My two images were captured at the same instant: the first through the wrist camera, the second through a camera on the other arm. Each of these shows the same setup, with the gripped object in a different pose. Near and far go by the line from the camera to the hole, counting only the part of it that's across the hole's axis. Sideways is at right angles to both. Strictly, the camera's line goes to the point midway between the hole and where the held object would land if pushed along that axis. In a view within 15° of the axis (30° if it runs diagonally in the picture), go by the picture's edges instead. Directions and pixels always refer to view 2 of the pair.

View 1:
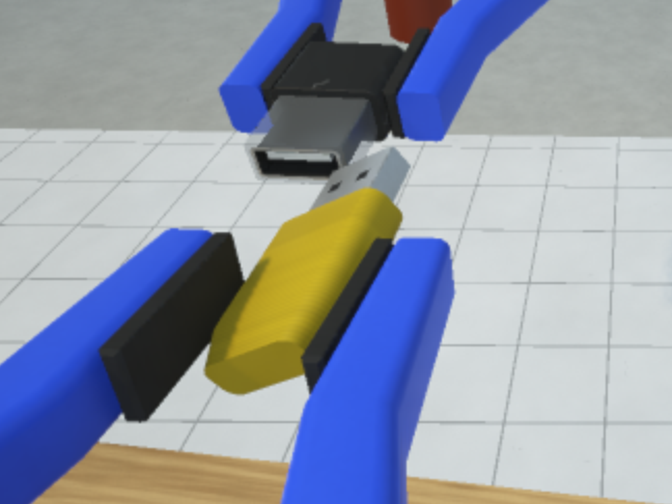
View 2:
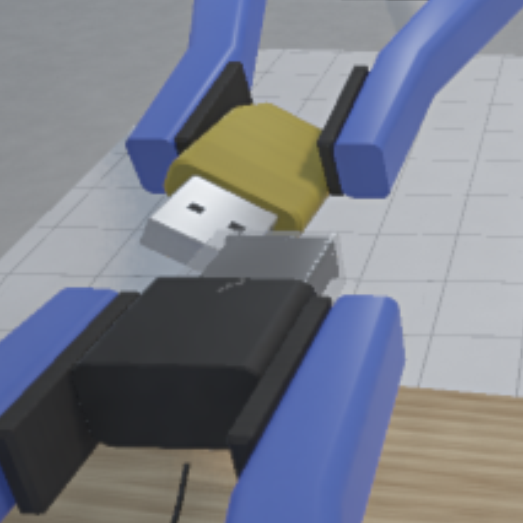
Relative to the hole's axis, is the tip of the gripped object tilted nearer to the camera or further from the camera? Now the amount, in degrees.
Further, 1°
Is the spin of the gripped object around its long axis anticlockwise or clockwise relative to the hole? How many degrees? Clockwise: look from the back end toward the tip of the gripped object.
Anticlockwise, 29°
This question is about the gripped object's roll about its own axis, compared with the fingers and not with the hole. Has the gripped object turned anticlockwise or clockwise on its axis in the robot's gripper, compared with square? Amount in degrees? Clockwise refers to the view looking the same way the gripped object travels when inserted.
Anticlockwise, 29°

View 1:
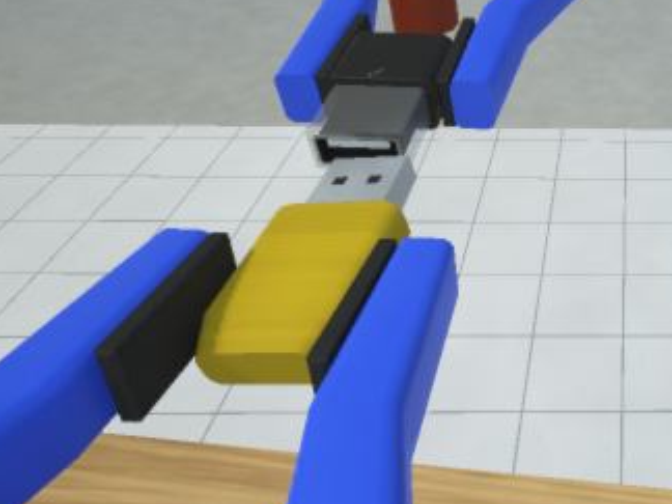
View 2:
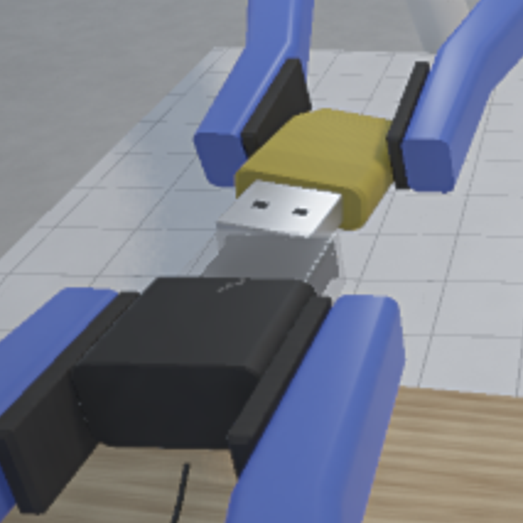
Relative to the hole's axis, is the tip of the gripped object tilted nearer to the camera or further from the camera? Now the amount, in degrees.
Further, 3°
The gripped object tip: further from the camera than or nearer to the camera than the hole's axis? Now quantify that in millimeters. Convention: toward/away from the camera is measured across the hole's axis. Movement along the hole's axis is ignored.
Further, 3 mm
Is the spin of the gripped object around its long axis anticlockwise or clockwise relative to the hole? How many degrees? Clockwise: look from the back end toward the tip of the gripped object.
Anticlockwise, 8°
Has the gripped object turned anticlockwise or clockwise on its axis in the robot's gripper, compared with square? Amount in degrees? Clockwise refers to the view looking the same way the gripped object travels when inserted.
Anticlockwise, 8°
